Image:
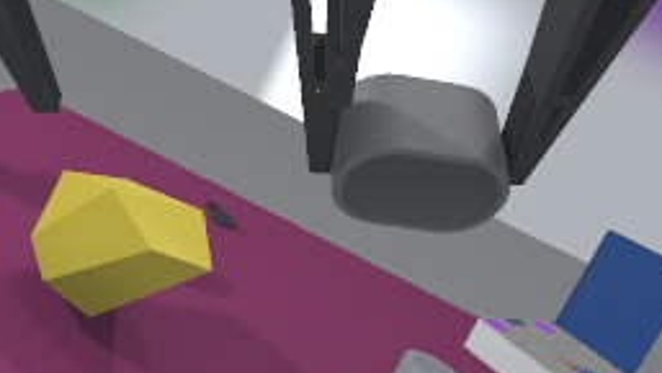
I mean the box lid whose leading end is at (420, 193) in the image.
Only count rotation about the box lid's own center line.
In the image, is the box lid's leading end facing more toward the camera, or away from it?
Toward
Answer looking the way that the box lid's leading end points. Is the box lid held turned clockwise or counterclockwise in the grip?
Counterclockwise
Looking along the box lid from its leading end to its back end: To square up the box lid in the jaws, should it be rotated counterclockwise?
Yes
